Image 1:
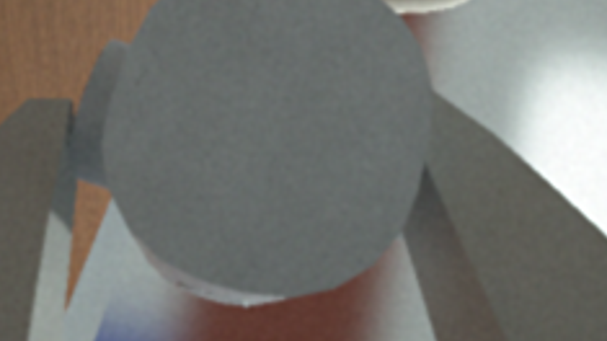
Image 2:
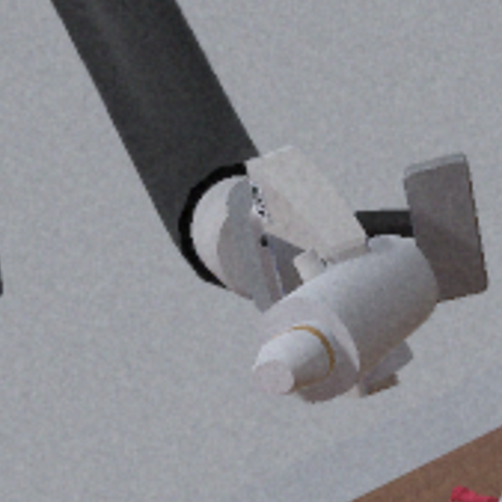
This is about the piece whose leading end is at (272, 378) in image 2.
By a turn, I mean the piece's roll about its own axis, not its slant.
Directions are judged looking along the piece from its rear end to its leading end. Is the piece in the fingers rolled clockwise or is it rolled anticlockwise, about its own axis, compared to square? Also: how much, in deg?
19 deg clockwise
